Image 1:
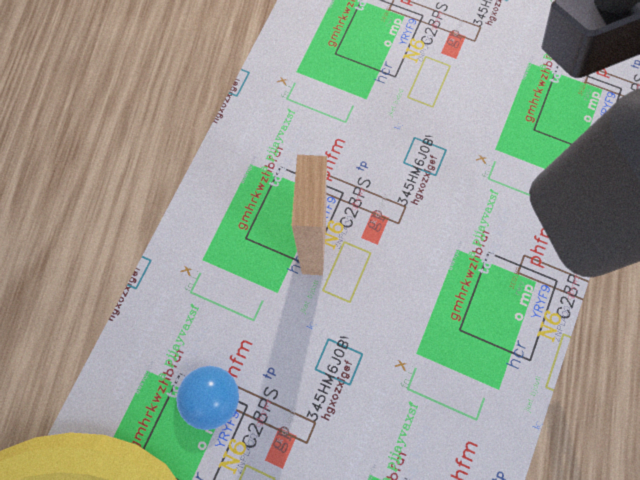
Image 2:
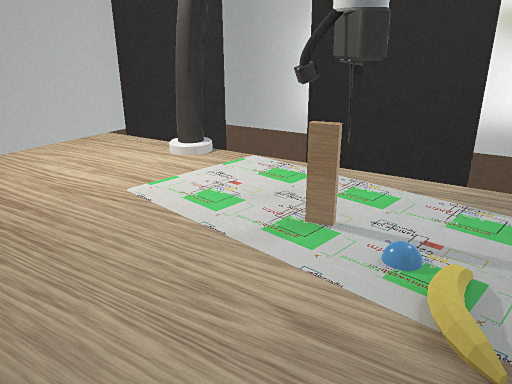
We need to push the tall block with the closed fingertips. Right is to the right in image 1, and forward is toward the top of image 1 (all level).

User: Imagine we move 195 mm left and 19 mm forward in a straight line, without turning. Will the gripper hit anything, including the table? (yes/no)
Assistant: yes
